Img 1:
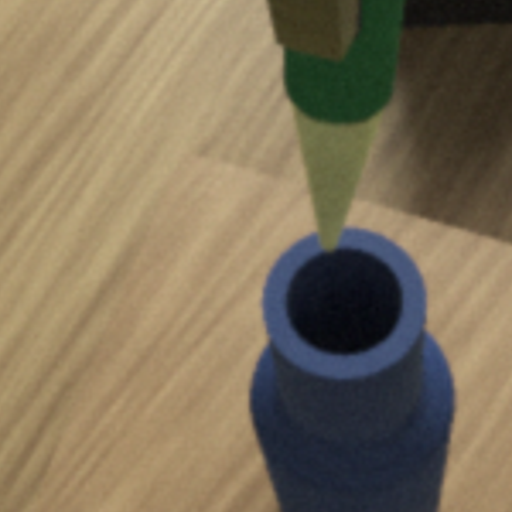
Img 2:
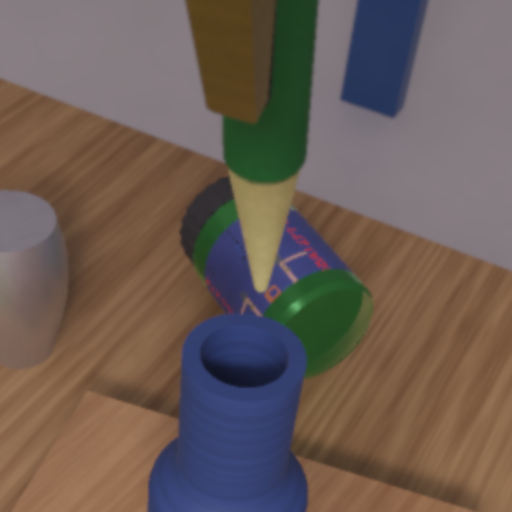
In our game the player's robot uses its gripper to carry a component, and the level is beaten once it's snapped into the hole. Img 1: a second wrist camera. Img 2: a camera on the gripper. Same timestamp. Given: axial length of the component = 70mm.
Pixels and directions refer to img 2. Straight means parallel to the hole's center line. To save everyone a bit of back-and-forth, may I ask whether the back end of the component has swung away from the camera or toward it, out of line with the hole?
Toward
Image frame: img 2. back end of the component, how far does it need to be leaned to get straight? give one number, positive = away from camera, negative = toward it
+11°
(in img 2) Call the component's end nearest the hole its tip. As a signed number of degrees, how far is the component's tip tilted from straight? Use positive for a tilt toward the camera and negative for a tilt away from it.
-11°
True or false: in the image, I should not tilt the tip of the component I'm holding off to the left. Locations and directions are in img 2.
False
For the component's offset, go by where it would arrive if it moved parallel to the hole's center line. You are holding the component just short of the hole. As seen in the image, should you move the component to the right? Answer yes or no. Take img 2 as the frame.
No
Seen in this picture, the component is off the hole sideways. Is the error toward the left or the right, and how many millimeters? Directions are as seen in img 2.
Toward the right, 1.4 mm
